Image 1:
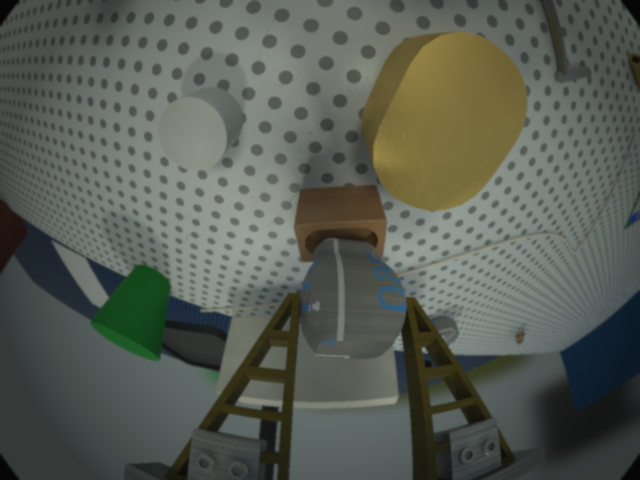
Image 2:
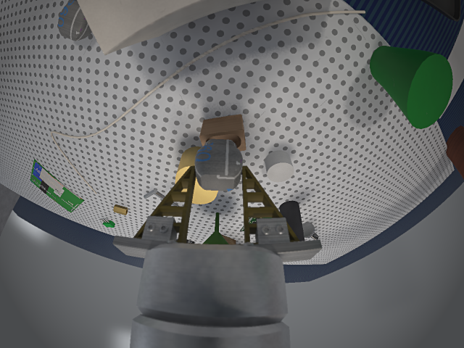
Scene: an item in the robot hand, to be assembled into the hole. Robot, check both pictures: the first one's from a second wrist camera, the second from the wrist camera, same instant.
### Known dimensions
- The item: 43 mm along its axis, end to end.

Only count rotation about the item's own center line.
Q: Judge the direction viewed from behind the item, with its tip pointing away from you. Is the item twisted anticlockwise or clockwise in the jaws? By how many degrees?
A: Clockwise, 3.5°
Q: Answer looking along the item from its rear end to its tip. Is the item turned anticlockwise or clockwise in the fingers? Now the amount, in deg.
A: Clockwise, 3.5°
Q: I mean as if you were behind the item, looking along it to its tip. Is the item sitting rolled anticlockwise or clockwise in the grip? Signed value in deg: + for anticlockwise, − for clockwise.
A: -3.5
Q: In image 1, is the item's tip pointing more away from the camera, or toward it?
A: Away
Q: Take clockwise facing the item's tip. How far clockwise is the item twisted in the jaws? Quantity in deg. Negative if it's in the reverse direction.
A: -3.5
